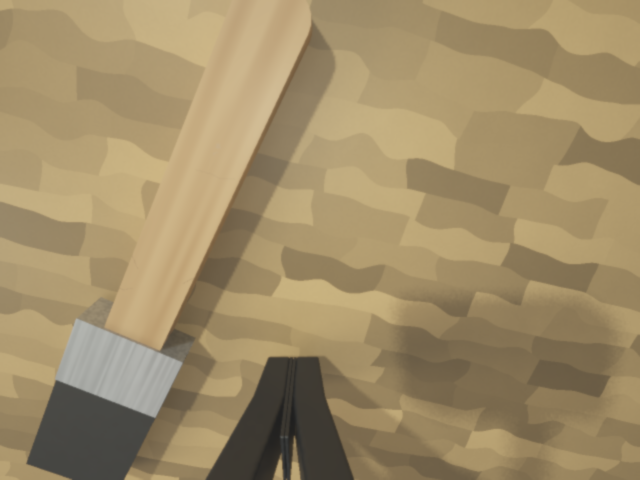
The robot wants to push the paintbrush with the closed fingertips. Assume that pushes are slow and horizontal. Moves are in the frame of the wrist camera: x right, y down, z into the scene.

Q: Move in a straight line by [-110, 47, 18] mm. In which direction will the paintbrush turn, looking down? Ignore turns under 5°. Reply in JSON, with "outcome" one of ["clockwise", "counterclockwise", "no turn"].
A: {"outcome": "clockwise"}

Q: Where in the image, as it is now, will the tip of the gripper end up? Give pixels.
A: [18, 477]

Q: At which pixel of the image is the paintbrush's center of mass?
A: [146, 316]

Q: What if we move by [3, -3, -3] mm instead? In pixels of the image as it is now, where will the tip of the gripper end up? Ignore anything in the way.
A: [301, 369]

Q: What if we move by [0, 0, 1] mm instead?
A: [293, 375]
